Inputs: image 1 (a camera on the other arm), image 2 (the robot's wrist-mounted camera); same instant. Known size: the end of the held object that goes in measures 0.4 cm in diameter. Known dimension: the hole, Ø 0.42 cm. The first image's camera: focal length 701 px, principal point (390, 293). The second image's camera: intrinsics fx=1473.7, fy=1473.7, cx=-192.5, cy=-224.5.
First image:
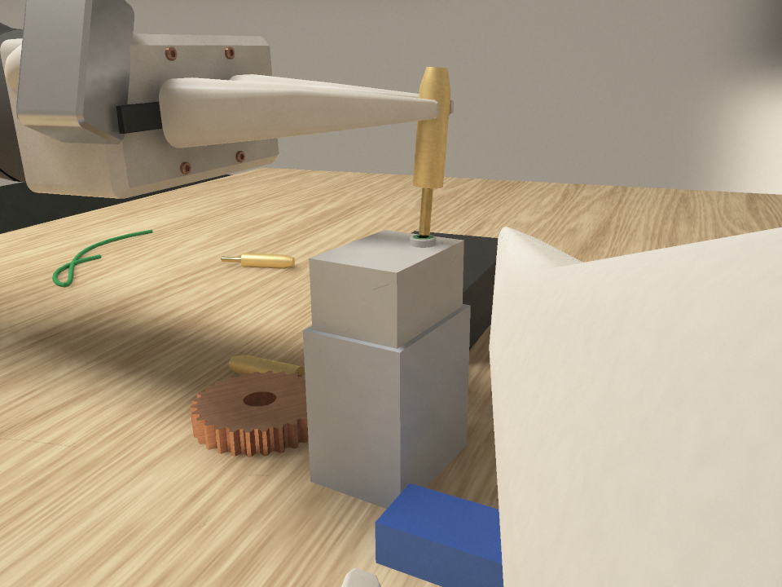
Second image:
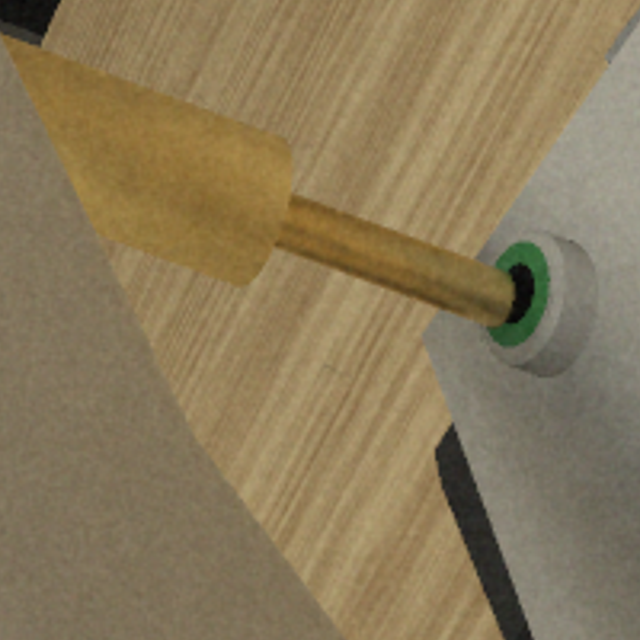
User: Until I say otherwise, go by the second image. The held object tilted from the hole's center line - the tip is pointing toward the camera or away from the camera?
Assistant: Toward
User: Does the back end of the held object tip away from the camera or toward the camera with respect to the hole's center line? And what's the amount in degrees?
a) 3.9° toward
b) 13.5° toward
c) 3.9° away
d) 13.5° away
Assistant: c
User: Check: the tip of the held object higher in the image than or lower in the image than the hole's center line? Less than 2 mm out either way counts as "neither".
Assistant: neither
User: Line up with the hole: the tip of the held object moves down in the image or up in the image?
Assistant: Up
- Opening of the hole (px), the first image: (423, 236)
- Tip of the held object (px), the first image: (424, 235)
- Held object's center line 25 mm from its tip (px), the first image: (429, 166)
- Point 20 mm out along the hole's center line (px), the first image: (423, 181)
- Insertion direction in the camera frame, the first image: [0.01, 0.95, 0.31]
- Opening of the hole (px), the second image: (516, 293)
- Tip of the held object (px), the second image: (506, 302)
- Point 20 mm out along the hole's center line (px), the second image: (247, 192)
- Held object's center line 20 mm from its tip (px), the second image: (231, 200)
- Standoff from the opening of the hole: 0.2 mm
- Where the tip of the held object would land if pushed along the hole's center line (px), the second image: (509, 303)
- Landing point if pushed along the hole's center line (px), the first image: (424, 236)
